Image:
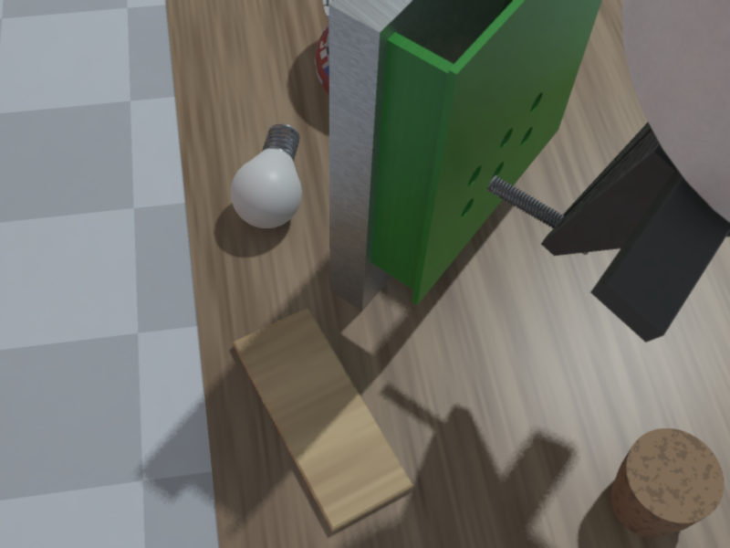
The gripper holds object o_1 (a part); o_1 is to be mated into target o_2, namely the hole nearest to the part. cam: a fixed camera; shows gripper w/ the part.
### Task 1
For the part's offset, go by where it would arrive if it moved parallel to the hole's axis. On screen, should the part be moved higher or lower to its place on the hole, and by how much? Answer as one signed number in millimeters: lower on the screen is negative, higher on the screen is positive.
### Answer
-0.7 mm
